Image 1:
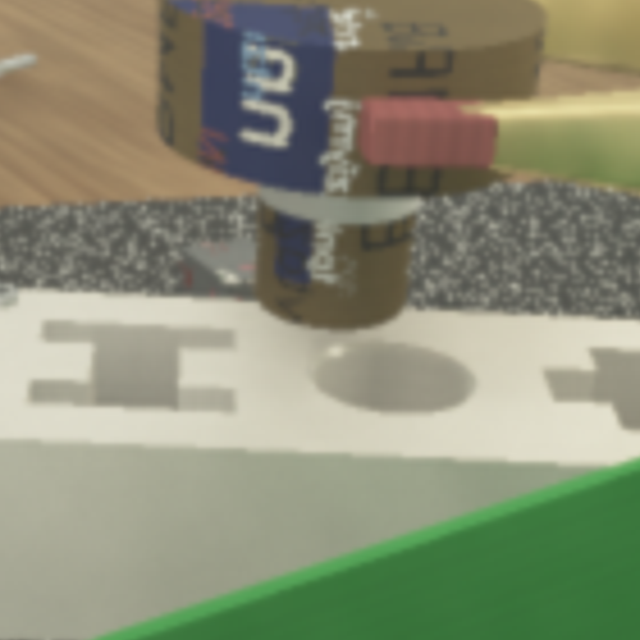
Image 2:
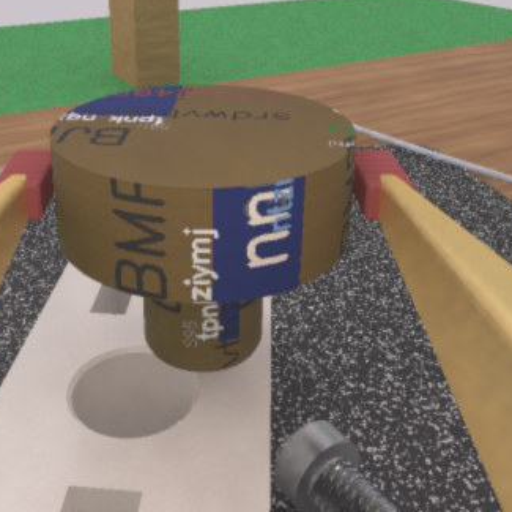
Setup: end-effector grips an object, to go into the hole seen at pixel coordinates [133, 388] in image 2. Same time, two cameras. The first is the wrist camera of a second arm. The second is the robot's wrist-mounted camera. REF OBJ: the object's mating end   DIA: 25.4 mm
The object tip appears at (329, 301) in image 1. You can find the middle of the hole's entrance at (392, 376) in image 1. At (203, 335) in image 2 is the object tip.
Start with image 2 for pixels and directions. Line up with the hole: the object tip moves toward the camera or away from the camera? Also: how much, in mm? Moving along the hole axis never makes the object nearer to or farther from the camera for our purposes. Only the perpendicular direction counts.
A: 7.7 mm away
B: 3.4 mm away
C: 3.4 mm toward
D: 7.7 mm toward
D

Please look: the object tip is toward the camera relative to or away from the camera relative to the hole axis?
away

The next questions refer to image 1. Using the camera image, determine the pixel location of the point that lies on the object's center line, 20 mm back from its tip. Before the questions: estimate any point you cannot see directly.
(339, 181)

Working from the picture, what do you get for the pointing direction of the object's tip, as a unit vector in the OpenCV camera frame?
[-0.07, 0.82, 0.57]

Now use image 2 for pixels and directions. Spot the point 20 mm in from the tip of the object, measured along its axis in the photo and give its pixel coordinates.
(203, 253)

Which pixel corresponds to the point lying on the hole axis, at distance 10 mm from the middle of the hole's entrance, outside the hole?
(132, 347)

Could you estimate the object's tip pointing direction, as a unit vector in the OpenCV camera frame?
[0.00, 0.94, 0.34]

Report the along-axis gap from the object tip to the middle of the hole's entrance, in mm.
6.8

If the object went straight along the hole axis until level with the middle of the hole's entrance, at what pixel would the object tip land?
(203, 360)

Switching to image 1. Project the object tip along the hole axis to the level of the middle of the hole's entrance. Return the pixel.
(326, 339)

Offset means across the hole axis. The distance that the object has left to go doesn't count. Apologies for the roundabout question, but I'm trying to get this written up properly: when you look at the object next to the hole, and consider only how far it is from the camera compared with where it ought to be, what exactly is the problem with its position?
It's too far from the camera
